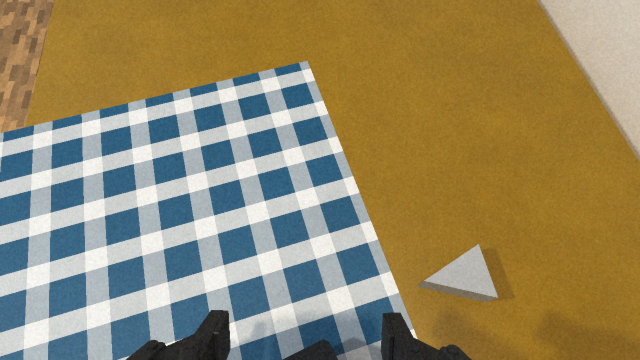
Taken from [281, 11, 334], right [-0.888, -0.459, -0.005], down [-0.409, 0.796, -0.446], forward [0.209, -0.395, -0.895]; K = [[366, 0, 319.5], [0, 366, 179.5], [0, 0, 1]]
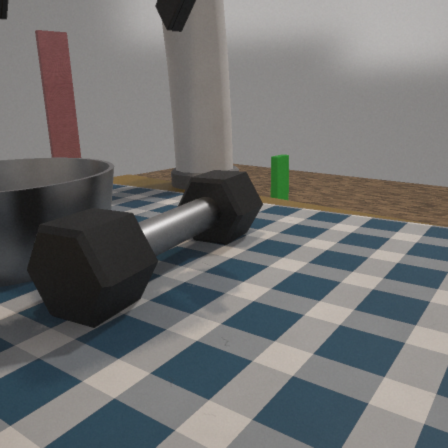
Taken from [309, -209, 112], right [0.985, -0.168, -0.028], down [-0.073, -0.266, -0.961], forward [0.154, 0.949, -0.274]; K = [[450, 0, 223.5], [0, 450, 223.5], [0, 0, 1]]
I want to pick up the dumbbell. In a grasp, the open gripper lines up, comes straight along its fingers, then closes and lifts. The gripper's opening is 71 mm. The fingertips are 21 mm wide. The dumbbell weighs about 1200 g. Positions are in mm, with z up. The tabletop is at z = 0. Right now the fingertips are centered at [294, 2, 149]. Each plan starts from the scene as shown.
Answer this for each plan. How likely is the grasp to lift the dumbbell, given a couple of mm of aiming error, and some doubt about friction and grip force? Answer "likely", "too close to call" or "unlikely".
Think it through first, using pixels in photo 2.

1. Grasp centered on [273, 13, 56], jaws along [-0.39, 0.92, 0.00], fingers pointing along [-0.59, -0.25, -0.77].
Open fingertips: [60, 204] and [102, 234]
Their height above the table: 56 mm
Way in: clear.
The fingers overlap it by 2 mm from their tips.
They meet a corner or a slope.
That's too steep for friction to hold.
Answer: unlikely

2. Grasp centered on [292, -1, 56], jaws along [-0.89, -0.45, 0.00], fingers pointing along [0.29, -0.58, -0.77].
Open fingertips: [35, 237] and [180, 209]
Their height above the table: 56 mm
Way in: clear.
Between the pads: nothing. They close 2 mm to the side of it.
Answer: unlikely
